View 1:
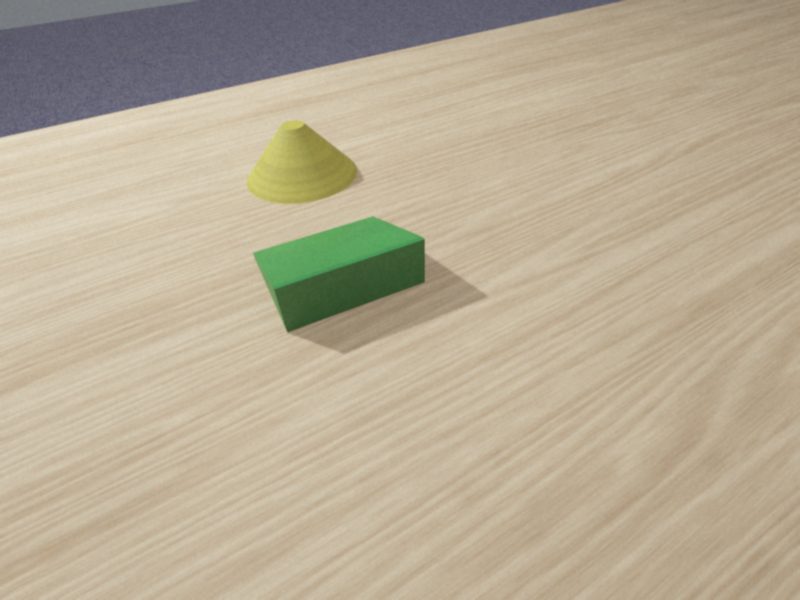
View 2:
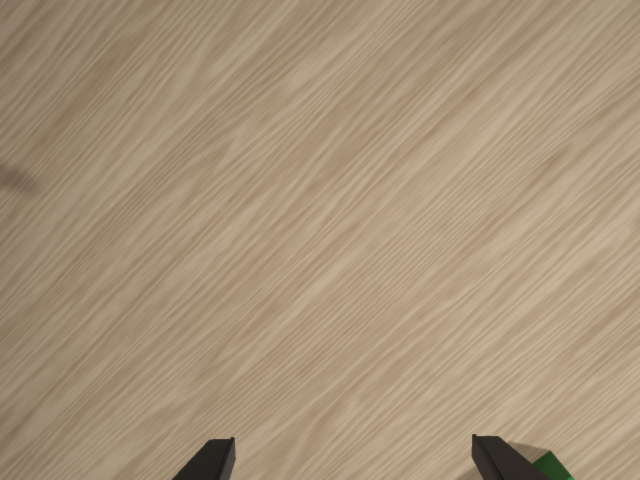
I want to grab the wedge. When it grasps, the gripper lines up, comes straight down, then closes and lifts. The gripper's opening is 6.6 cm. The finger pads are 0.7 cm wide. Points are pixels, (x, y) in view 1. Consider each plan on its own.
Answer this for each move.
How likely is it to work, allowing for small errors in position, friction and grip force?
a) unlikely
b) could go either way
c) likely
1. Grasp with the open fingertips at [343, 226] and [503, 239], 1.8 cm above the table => a
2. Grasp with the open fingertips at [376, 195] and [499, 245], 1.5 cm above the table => a
